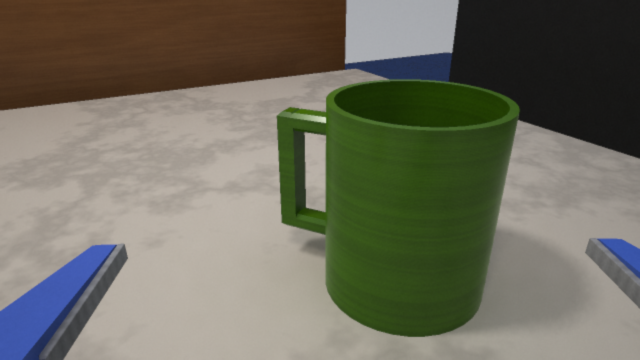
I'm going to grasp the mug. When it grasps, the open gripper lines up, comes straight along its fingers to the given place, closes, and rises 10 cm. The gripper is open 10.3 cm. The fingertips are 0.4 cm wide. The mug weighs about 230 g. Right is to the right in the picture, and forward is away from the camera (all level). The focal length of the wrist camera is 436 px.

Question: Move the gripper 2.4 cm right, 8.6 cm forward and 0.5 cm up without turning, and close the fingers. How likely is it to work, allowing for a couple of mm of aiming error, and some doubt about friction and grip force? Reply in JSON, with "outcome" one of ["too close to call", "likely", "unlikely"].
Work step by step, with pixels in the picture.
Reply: Open fingertips: (272, 113) and (530, 111)
Their height above the table: 9.4 cm
Way in: clear.
The fingers overlap it by 2.6 cm from their tips.
Width at the pads: 7.1 cm
Once gripped, the pads press on it about 20° from head-on.
Weight: about 230 g
Center of mass: (395, 208)
The pads can hold that.
Answer: {"outcome": "likely"}

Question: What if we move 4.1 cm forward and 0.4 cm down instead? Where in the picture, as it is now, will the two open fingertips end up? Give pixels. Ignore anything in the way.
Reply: (182, 183) and (510, 180)
